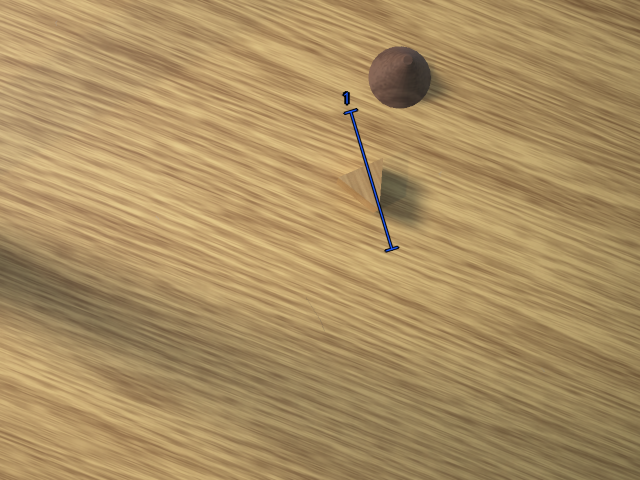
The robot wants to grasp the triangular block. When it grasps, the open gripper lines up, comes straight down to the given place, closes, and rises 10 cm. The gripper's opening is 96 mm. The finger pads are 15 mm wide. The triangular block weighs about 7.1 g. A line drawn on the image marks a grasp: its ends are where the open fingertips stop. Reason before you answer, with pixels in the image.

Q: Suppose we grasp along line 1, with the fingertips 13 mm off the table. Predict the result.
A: Open fingertips: [350, 111] and [391, 249]
Way in: clear.
The fingers overlap it by 13 mm from their tips.
Width at the pads: 30 mm
Once gripped, the pads press on it head-on.
Weight: about 7.1 g
Center of mass: [364, 184], 6 mm horizontally from the middle of where it's gripped
The pads can hold that.
Answer: It's held firmly, and lifts cleanly.
